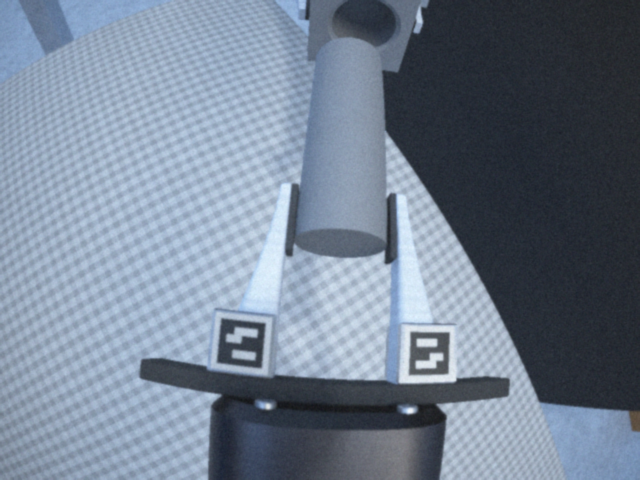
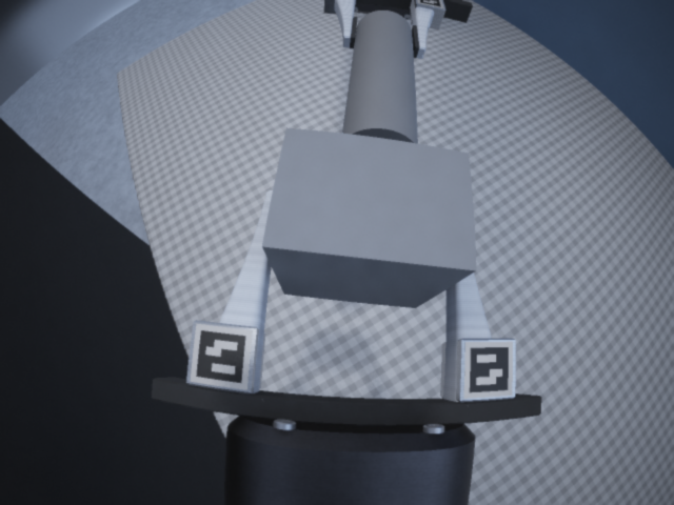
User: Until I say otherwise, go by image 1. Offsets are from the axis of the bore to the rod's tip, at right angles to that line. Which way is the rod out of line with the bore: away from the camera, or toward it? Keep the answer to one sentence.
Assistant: It is out of line away from the camera.
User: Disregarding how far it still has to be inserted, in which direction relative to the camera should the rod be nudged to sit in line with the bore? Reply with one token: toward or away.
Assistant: toward
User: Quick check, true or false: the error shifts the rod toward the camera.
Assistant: False
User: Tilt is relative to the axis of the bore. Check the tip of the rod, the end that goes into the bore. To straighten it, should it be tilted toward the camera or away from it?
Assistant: Away from it
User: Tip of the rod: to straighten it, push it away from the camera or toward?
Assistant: Away
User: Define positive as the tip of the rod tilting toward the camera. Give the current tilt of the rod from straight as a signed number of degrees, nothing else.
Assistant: 2
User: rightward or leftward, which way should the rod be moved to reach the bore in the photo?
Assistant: rightward
